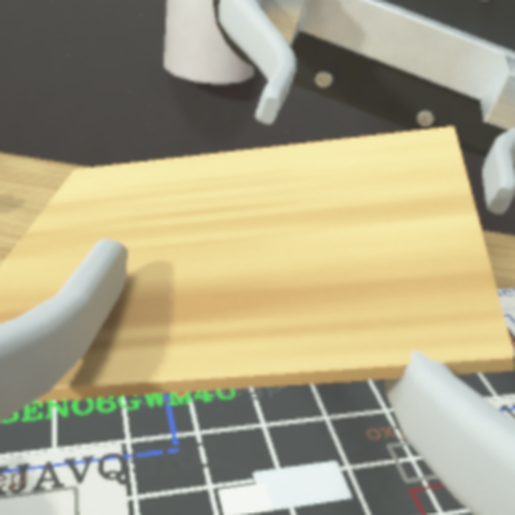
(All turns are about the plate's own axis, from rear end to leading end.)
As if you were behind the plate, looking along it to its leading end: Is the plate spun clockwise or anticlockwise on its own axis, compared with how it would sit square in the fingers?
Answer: anticlockwise
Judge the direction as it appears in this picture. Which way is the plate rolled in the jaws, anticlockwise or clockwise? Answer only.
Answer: anticlockwise
